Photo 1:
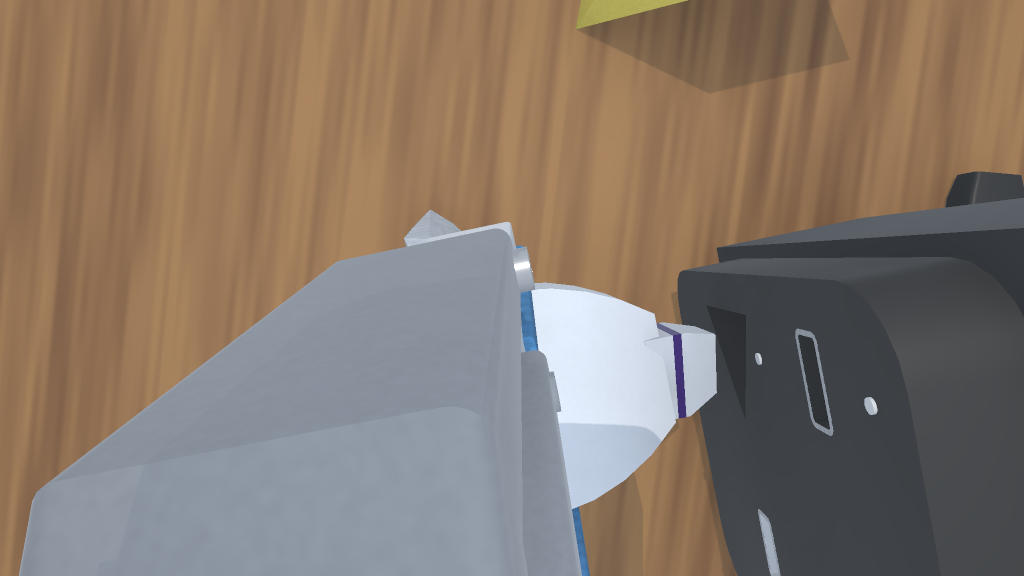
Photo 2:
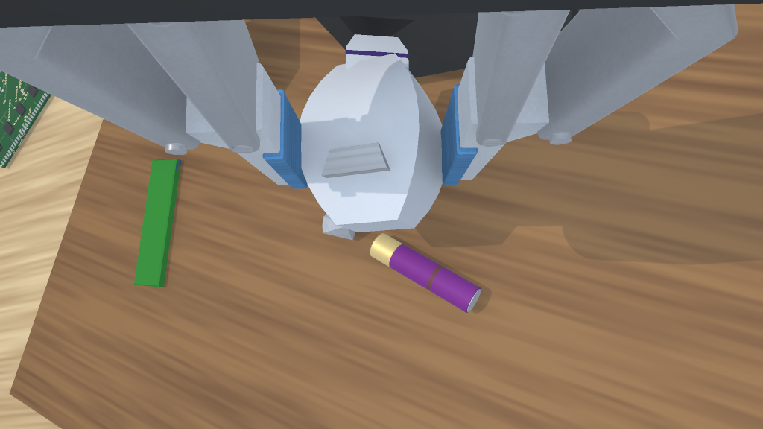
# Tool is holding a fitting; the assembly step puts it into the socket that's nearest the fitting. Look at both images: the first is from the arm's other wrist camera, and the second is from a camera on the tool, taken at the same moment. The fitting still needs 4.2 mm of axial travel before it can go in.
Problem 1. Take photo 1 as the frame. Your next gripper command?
It's lined up and straight, so guide it straight in.
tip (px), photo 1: (708, 350)
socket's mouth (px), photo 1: (731, 346)
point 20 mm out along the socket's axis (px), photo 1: (628, 367)
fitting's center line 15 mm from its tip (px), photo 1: (632, 366)
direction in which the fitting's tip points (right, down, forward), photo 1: [0.98, -0.20, -0.03]
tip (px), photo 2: (374, 42)
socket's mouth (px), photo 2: (373, 29)
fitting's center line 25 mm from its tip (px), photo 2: (375, 112)
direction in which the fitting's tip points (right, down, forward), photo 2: [-0.01, -0.98, 0.19]
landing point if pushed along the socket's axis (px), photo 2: (374, 31)
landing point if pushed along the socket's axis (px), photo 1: (730, 346)
